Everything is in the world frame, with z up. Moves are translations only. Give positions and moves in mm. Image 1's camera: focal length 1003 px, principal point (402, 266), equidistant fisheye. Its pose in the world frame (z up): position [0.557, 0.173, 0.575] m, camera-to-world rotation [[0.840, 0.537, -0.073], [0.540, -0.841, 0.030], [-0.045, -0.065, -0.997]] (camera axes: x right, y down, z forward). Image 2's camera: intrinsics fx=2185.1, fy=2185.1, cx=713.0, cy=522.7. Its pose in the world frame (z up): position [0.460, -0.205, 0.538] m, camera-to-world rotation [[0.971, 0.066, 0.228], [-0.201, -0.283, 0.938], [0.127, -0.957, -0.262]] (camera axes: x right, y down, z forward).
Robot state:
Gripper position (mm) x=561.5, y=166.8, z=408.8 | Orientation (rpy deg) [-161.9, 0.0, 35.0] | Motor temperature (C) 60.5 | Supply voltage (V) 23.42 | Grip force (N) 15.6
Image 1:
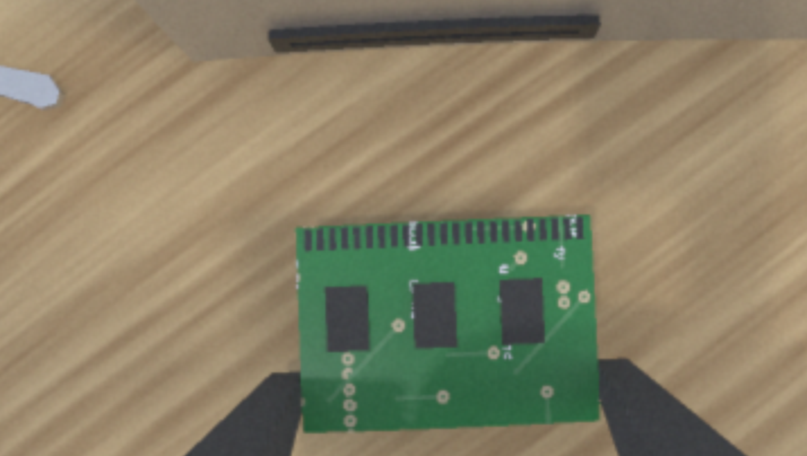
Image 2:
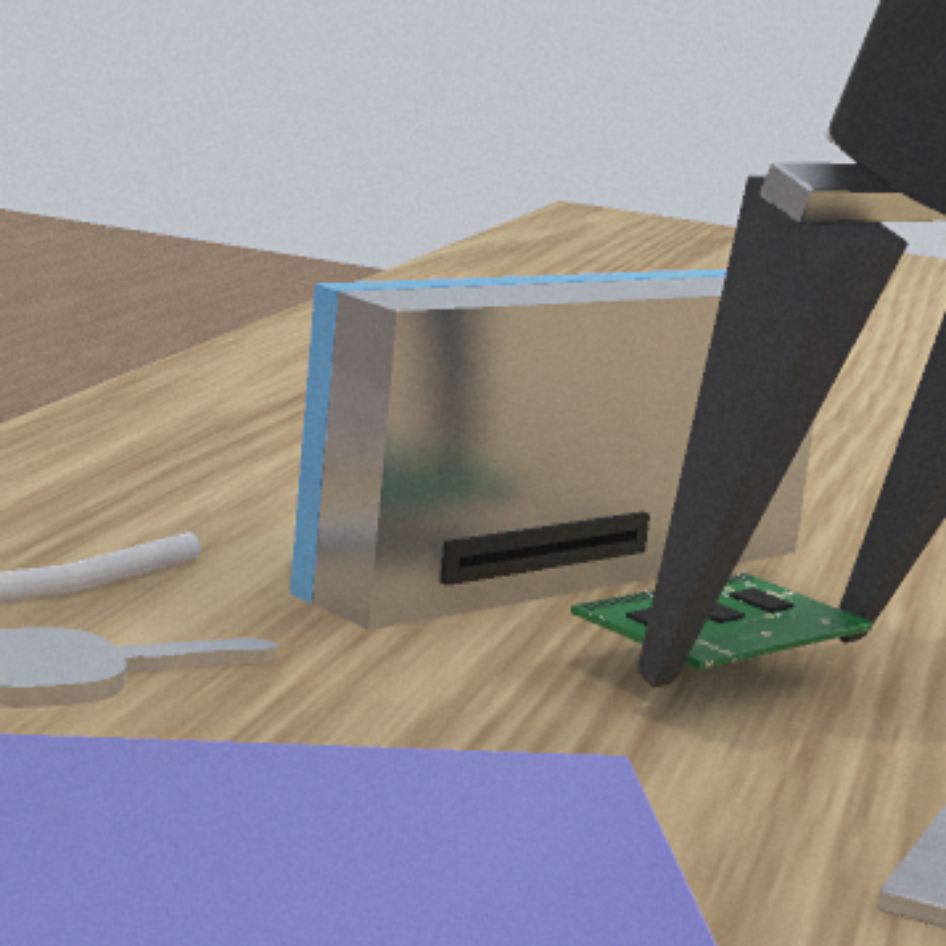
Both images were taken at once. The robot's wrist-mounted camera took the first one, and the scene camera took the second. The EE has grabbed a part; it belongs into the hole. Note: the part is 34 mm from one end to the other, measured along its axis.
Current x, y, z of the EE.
x=561.5, y=166.8, z=408.8
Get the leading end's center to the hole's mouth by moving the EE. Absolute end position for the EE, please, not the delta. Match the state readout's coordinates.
x=543.7, y=192.2, z=408.6
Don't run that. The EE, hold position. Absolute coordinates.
x=561.5, y=166.8, z=408.8
